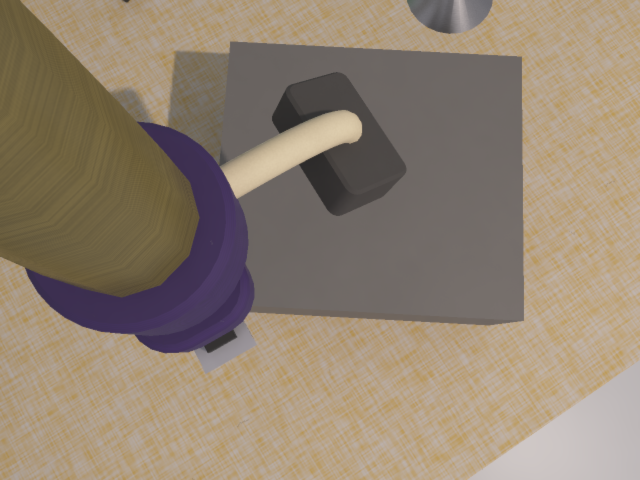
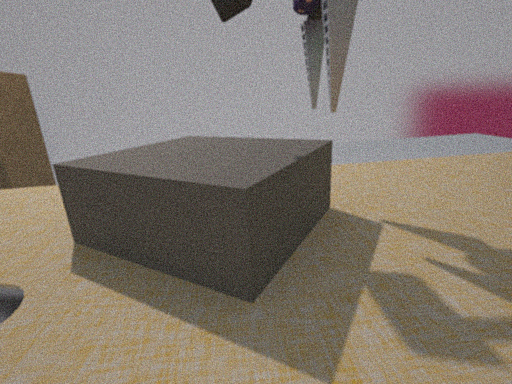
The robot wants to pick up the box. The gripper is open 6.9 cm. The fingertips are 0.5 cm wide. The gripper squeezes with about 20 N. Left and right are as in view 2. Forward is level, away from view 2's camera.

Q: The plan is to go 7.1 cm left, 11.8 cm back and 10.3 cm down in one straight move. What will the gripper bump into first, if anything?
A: The box
